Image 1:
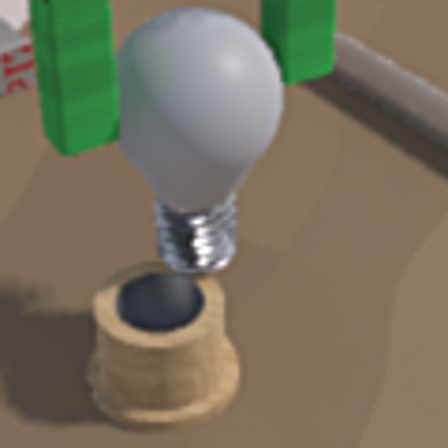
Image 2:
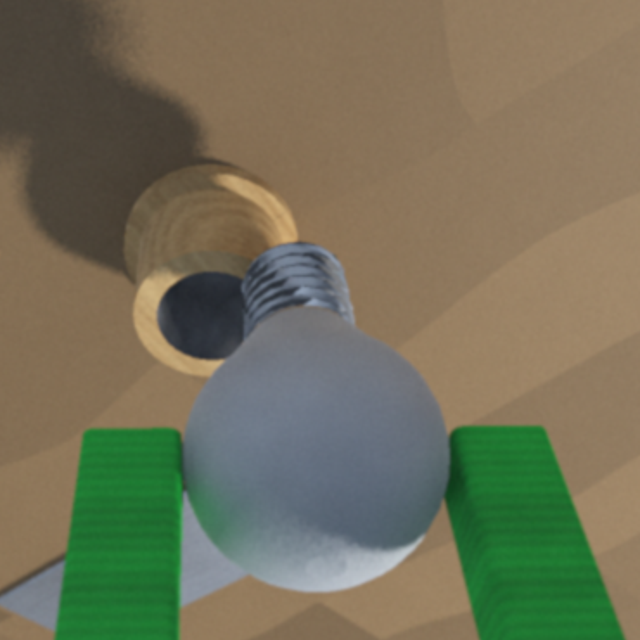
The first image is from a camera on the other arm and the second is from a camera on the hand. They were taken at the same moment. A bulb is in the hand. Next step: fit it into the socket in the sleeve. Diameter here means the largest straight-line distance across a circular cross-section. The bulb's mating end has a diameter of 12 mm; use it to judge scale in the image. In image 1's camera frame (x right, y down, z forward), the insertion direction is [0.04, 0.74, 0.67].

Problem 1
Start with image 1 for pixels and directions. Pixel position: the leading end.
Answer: (196, 249)
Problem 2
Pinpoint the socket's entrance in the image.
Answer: (159, 302)
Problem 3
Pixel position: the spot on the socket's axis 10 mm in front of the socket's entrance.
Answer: (156, 248)
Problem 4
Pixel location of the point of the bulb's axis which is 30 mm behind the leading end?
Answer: (191, 76)
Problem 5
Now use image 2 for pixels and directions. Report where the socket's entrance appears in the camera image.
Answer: (211, 318)
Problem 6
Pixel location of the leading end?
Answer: (293, 284)
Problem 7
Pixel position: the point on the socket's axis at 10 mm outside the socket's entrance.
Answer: (212, 374)
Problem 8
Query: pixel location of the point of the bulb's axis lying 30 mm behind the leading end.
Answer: (317, 488)
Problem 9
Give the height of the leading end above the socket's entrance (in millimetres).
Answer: 1.7 mm
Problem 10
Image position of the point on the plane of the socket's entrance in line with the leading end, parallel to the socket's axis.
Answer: (292, 275)
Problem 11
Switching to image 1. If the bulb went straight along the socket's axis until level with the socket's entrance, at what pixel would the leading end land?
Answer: (196, 258)
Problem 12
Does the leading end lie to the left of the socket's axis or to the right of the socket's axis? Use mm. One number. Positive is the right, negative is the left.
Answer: 5.7
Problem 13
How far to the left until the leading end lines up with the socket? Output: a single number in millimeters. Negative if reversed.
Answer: 5.7
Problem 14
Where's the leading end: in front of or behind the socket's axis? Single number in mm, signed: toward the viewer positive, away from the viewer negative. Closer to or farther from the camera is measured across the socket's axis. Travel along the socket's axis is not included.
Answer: -9.5
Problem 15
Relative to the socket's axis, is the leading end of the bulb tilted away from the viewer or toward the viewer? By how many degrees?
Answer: 0 degrees
